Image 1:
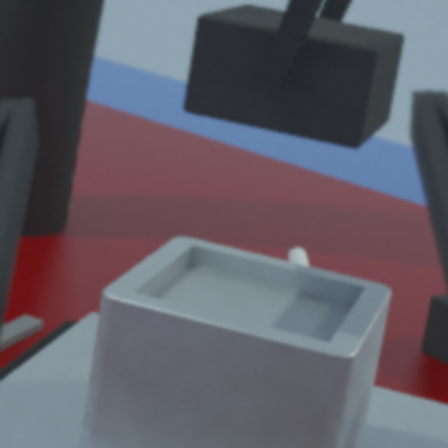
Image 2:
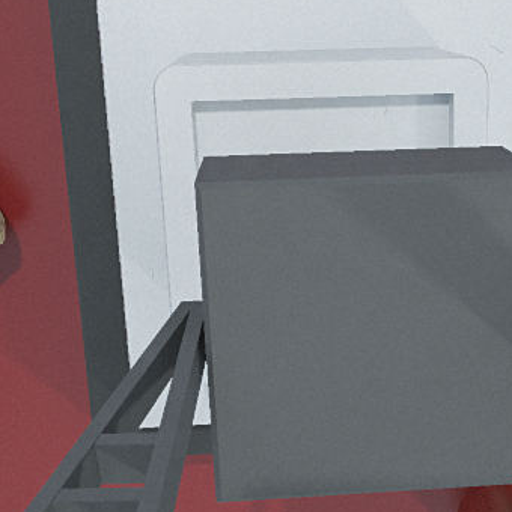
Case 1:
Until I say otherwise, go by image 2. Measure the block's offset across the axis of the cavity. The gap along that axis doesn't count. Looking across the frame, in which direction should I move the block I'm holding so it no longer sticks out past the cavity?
To the left.
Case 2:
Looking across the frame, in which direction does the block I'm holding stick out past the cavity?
To the right.
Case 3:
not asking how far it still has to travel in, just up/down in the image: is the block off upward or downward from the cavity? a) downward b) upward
a
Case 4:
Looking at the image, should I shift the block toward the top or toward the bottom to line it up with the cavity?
Shift it toward the top of the image.
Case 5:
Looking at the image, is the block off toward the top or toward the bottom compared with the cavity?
It's off toward the bottom of the image.
